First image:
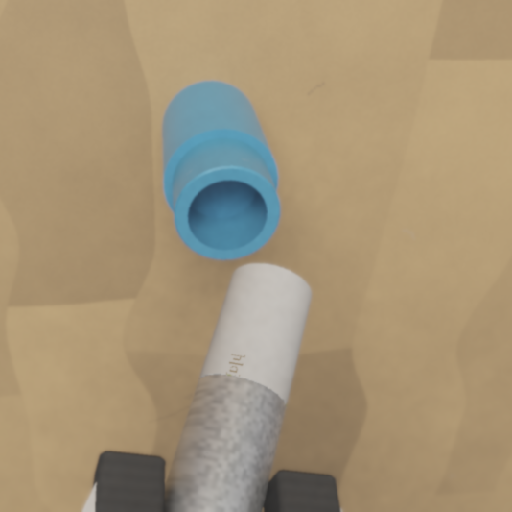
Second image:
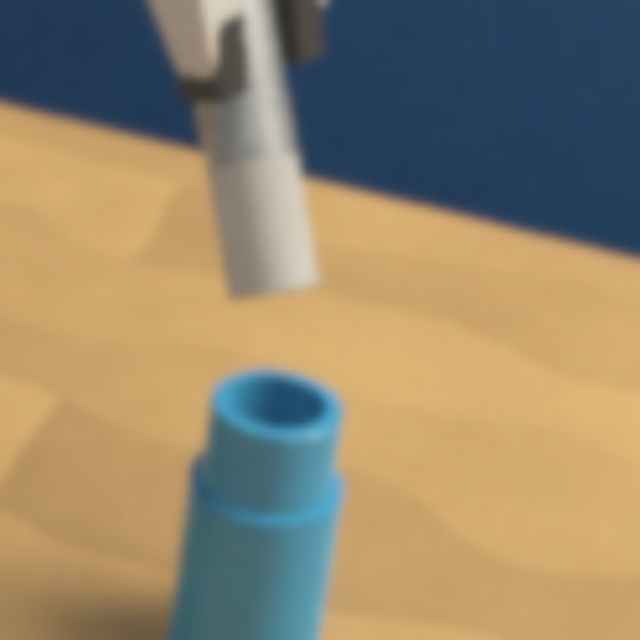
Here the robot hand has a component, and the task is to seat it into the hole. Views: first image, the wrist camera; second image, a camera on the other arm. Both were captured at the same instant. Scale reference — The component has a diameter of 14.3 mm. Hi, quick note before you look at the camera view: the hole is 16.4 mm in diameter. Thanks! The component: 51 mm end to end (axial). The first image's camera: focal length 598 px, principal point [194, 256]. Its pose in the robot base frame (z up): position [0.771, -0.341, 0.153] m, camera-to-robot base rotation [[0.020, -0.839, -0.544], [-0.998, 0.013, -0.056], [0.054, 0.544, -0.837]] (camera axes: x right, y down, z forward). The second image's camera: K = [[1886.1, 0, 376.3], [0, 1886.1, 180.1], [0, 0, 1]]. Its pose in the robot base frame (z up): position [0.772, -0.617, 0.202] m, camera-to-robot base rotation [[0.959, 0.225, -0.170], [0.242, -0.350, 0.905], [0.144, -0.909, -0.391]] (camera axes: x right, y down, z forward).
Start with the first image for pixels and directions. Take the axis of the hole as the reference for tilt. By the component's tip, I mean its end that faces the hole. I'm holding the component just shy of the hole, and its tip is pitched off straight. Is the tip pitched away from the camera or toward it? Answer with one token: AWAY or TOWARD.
TOWARD
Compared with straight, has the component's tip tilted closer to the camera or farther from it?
Closer to the camera.
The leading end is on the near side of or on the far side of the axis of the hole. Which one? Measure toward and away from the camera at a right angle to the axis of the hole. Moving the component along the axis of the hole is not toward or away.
far side
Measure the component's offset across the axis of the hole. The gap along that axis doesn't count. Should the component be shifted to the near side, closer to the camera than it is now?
Yes
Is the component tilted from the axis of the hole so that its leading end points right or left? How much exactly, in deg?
25° right
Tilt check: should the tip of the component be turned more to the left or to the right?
left
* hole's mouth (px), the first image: [227, 216]
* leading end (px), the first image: [271, 285]
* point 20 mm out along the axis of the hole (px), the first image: [238, 271]
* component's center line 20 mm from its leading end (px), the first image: [242, 390]
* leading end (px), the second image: [274, 294]
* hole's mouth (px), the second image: [277, 402]
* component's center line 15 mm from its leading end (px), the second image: [258, 199]
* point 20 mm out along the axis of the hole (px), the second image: [293, 293]
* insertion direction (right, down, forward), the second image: [-0.14, 0.91, 0.39]
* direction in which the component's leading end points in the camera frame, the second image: [0.17, 0.98, -0.03]
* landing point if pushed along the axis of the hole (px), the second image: [257, 415]
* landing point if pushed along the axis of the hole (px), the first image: [254, 223]
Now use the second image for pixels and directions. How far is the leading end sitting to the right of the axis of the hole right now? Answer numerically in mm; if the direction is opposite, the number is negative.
-2.9
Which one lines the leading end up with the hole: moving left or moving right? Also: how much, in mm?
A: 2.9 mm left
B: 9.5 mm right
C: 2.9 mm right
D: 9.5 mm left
C
